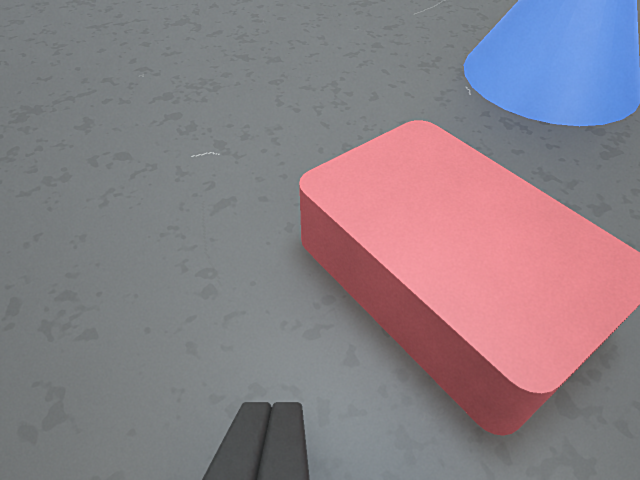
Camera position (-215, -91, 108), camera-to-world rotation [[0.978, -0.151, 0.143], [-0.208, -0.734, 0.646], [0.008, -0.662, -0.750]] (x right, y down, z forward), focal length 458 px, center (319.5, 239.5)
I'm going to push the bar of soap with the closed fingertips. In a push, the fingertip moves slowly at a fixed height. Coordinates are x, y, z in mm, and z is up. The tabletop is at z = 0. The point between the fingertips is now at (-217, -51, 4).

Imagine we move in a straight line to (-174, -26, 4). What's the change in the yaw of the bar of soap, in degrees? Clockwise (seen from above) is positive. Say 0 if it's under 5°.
0

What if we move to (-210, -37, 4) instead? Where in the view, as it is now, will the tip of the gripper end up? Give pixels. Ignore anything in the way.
(293, 354)

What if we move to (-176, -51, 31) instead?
(471, 321)
